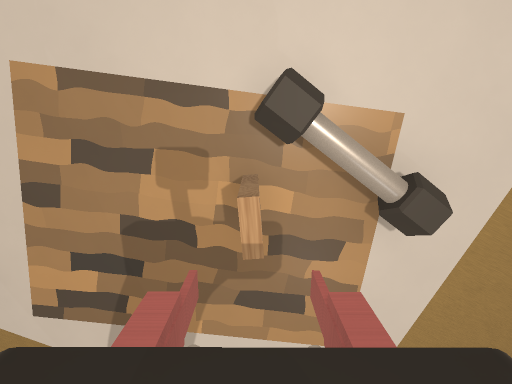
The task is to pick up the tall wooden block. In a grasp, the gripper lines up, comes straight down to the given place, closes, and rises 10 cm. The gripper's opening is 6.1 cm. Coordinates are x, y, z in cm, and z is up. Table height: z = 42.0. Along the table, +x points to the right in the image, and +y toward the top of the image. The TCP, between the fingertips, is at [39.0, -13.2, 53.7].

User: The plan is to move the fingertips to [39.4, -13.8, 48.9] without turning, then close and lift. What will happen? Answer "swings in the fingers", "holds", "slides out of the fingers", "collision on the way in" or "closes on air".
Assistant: holds
